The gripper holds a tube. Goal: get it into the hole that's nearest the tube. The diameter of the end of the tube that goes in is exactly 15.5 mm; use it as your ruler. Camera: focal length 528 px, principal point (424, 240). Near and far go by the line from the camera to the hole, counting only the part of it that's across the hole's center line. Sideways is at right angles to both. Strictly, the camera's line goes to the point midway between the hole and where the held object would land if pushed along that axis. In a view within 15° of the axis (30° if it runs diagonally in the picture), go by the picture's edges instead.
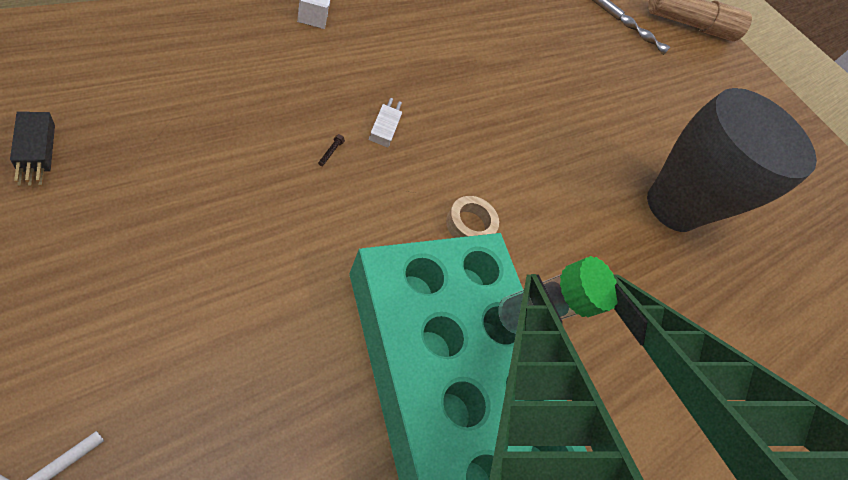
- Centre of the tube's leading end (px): (511, 315)
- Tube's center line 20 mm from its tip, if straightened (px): (534, 294)

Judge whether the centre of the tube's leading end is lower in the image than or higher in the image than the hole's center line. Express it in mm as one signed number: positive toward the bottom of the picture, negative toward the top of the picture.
-0.4
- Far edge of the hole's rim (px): (516, 312)
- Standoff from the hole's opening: 6.3 mm

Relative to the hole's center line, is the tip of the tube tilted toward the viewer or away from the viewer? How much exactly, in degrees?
9.1° toward
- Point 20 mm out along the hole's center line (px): (525, 304)
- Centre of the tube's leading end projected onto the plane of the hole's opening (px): (505, 321)

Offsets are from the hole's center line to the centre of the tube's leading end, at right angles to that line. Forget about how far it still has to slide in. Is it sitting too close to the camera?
No

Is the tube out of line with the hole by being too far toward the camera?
No

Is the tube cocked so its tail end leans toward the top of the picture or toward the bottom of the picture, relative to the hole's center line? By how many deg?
15.3° down

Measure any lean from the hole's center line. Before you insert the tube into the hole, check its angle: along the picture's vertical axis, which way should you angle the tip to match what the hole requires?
Down
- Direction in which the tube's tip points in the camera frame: [-0.55, 0.35, 0.75]
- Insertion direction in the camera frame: [-0.29, 0.50, 0.82]
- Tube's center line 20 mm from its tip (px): (548, 301)
